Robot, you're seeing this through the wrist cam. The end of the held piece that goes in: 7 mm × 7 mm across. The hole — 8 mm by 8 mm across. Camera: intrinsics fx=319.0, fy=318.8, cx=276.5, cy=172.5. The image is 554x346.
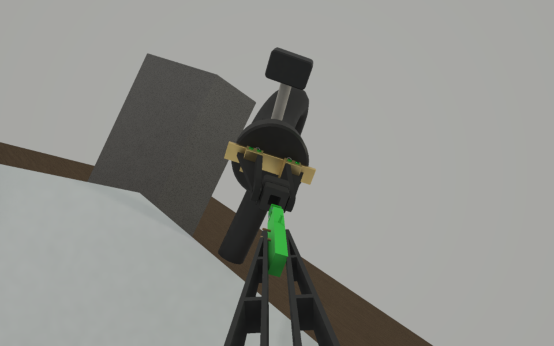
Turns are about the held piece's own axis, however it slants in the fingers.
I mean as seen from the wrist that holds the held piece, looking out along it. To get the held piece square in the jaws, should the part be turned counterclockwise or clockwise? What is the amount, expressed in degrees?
21° counterclockwise
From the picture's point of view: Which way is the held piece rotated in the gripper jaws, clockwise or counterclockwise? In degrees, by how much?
21° clockwise
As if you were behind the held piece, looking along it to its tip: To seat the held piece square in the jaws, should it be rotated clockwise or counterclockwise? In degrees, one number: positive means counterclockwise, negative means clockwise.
21
